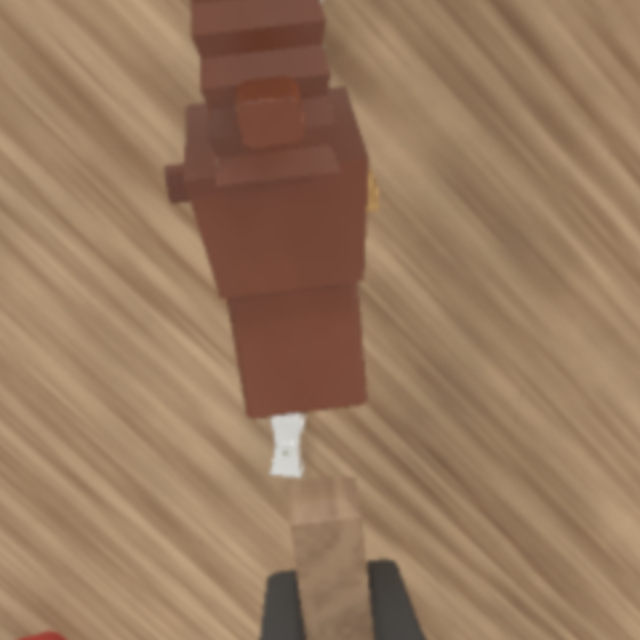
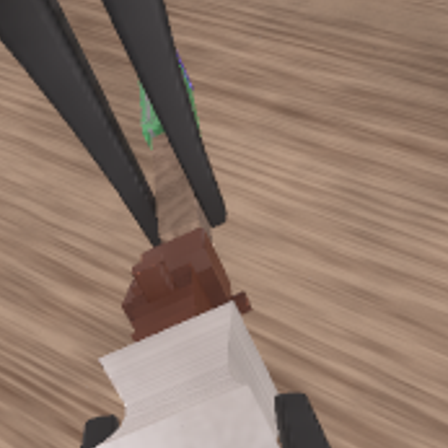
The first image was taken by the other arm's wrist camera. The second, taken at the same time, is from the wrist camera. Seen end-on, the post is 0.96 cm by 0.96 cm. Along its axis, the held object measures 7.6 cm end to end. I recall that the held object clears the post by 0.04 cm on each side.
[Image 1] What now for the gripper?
Tilt the held object's rear end 3.4 degrees farther from the camera, pivoting on its leading end. Shift the held object 1 mm right and 5 mm farther from the camera. Then push it straight on.
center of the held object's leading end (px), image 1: (303, 381)
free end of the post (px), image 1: (322, 489)
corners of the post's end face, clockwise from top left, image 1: (300, 480), (341, 475), (344, 498), (302, 503)
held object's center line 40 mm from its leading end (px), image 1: (256, 22)
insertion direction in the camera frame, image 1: [0.08, 0.79, 0.61]
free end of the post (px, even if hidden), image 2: (187, 249)
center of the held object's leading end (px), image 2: (185, 268)
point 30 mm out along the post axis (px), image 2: (196, 316)
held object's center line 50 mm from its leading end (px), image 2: (197, 392)
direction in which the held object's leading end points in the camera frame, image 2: [-0.05, -0.51, 0.86]
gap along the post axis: 19 mm
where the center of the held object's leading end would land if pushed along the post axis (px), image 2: (180, 229)
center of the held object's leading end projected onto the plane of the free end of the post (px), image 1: (319, 511)
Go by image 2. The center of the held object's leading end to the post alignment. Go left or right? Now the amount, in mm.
right, 1 mm
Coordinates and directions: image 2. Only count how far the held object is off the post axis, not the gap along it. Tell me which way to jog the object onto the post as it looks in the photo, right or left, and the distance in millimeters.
Right, 1 millimeter
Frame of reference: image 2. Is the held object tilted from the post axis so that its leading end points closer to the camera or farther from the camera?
farther
